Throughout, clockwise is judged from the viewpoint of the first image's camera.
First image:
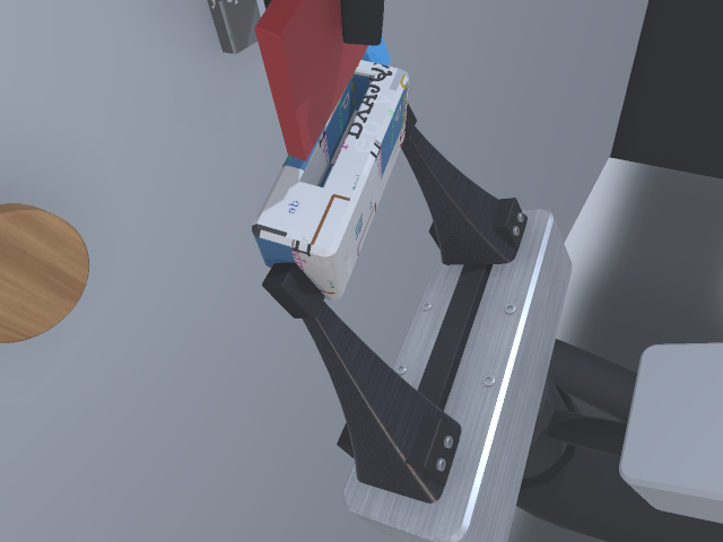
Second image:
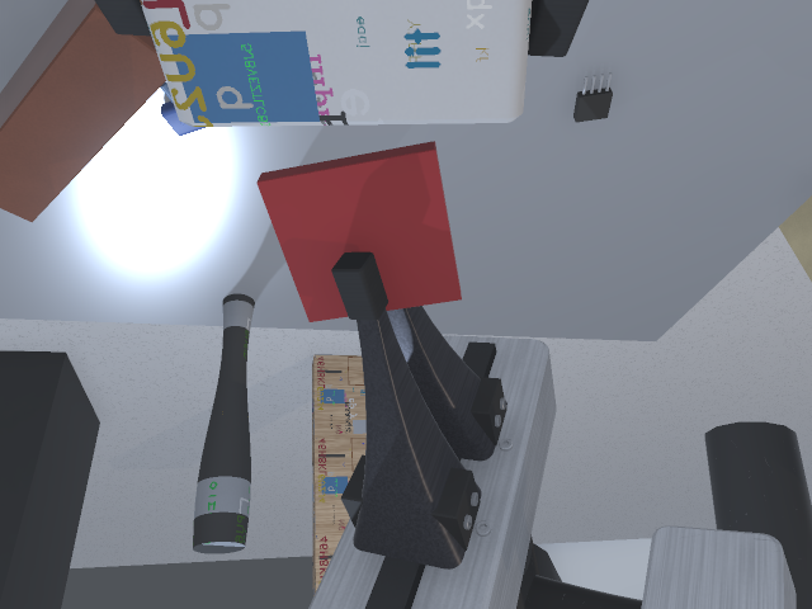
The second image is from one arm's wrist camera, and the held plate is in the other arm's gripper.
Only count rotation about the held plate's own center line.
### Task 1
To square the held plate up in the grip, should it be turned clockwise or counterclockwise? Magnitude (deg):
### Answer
counterclockwise, 19 deg

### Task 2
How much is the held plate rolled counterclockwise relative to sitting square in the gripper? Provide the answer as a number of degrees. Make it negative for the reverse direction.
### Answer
-19
